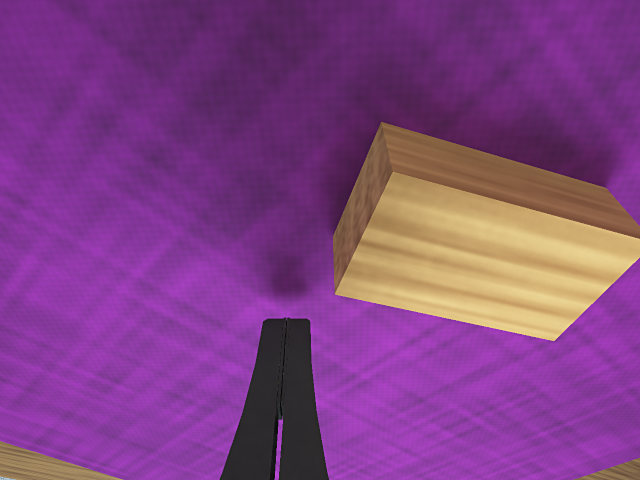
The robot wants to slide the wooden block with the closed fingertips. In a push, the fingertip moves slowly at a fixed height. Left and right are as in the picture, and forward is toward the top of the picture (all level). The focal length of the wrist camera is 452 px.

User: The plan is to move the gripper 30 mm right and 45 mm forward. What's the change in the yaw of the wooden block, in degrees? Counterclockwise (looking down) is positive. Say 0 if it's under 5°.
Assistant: -44
